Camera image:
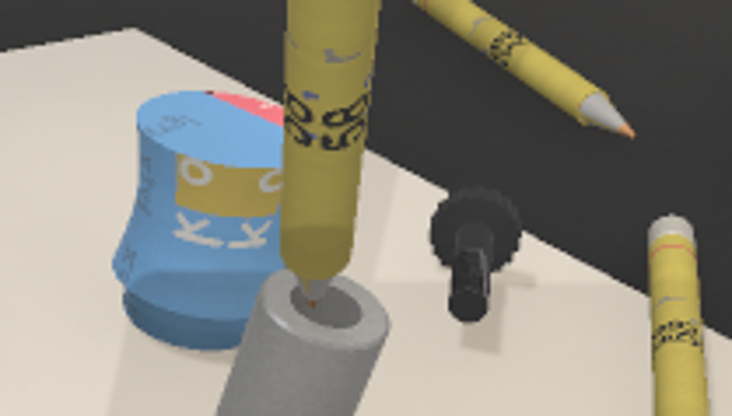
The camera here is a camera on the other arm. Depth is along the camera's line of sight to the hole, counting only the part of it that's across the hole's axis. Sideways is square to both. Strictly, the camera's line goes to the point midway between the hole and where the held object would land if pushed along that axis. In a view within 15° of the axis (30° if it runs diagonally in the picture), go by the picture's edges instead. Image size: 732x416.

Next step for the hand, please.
Tilt the held piece's back end 7° to the right and 32° away from the viewer, pivoting on its leading end. Shift the held piece 1 mm to the right and 2 mm away from the viewer. Then slide it straight in.

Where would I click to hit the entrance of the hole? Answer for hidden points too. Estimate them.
(326, 305)

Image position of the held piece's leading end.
(311, 305)

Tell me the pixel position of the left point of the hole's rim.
(290, 292)

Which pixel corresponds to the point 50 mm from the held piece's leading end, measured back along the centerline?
(330, 45)

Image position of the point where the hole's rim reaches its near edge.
(318, 324)

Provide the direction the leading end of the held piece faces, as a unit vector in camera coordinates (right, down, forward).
[0.14, 0.44, 0.89]

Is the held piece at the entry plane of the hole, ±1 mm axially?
Yes

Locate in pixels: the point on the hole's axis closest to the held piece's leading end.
(327, 302)

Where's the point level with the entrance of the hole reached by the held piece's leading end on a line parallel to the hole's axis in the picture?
(311, 308)
